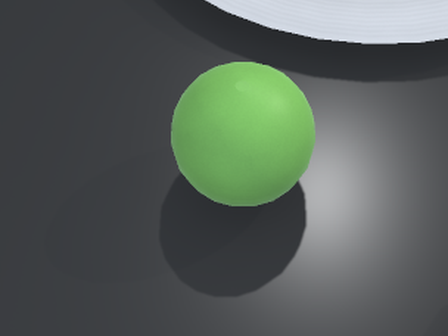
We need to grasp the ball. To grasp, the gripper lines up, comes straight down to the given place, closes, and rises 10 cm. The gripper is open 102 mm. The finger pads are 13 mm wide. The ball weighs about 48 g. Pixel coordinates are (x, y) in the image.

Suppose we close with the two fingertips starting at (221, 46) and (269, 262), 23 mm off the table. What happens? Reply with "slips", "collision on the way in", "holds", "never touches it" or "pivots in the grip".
holds
